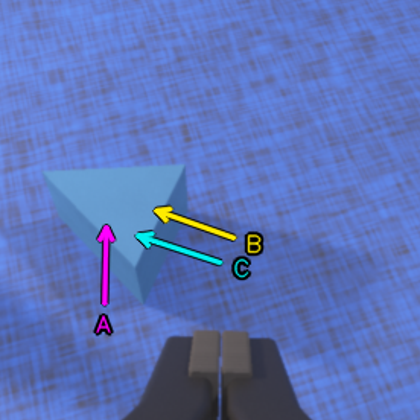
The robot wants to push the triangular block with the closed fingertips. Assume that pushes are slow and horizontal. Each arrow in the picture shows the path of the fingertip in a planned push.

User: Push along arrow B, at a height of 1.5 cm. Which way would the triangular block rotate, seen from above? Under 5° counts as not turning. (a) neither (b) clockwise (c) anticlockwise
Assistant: c
